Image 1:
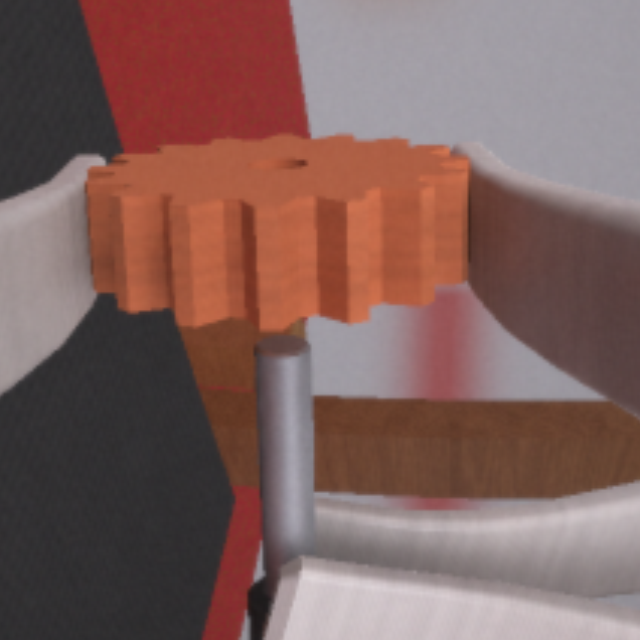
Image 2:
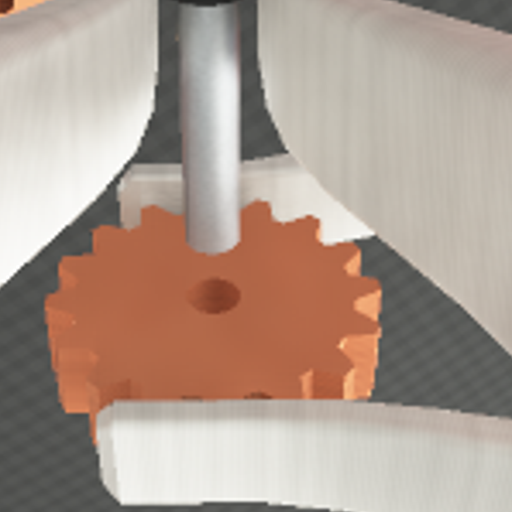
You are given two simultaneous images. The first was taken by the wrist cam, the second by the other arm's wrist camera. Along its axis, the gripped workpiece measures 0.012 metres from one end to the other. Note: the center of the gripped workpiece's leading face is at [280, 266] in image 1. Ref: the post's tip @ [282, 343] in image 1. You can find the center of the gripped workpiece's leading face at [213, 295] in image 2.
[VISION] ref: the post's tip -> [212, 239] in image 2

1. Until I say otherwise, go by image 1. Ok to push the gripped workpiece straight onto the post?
Yes. It's lined up and straight, so slide it straight on.
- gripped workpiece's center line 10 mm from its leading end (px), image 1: [277, 182]
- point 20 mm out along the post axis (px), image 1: [277, 180]
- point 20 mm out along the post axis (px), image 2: [214, 349]
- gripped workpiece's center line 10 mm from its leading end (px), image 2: [214, 348]
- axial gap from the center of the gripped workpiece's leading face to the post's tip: 9.8 mm
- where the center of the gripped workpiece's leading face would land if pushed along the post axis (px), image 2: [212, 239]
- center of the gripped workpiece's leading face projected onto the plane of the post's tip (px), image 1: [283, 343]
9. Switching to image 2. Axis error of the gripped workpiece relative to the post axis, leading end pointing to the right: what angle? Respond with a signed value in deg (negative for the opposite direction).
0
